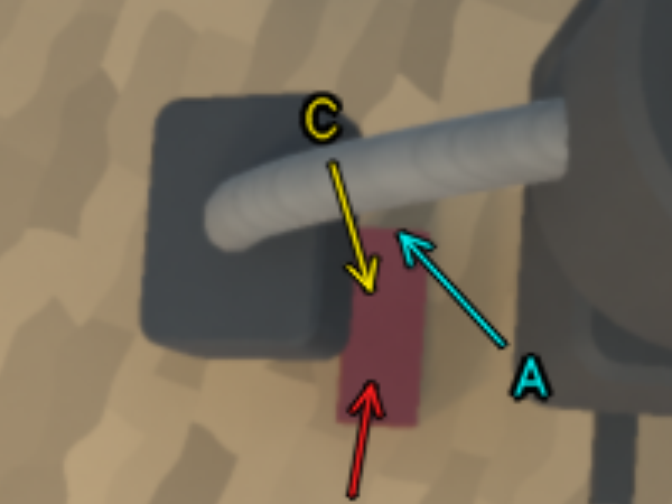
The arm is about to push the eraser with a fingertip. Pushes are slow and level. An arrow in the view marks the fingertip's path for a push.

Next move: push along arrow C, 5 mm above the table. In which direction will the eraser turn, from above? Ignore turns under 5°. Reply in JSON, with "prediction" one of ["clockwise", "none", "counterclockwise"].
{"prediction": "none"}
